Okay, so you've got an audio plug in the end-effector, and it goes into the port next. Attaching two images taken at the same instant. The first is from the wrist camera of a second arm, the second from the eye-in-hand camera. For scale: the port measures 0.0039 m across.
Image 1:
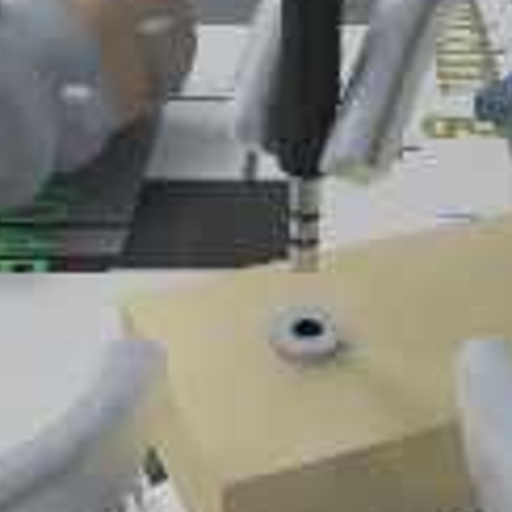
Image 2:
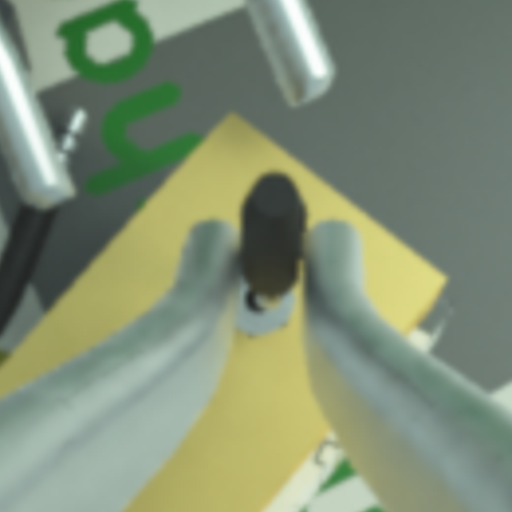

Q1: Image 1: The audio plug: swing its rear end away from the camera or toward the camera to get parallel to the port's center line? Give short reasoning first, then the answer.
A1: If it were straight, the audio plug would be seen about 56° from end-on
It's seen about 58° from end-on
Its rear end leans 58 - 56 = 2° away from the camera, so its leading end points toward the camera
Answer: Toward
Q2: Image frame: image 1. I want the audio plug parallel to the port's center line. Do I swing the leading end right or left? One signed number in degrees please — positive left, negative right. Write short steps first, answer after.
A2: Leading end at [303, 270]
30 mm back along its center line: [311, 31]
If it were straight, that would be at [308, 35]
The difference has a component of 2.8 px right
At about 9.45 px/mm, that's 2.8 / 9.45 = 0.3 mm
Its rear end leans asin(0.3 / 30) = 1° that way, so its leading end points left
Answer: -1
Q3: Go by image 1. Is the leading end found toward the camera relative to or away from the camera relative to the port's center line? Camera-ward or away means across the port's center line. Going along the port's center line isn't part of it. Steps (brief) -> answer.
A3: Image 1: leading end at [303, 270], port at [307, 329]
Image 2: leading end at [270, 296], port at [258, 298]
Let g be the gap along the axis, d the offset away from image 1's camera, and s the offset to the right in image 1
s ≈ -0.6 mm
In image 1 it looks 7.0 mm out along the axis: 0.8 g + 0.6 d = 7.0
In image 2 it looks 0.2 mm out along the axis: 0.25 g - 0.88 d - 0.41 s = 0.2
Solving: g = 7.2 mm, d = 2.1 mm
Answer: Away
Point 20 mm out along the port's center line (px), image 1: [310, 186]
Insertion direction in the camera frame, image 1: [-0.05, 0.79, 0.60]
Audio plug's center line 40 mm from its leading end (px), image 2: [274, 203]
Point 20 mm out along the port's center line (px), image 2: [257, 255]
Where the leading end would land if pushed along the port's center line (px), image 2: [269, 310]
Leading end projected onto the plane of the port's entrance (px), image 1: [302, 318]
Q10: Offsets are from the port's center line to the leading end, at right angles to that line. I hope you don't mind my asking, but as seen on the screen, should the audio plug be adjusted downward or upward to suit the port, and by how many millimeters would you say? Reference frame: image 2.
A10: Upward, 1.5 mm
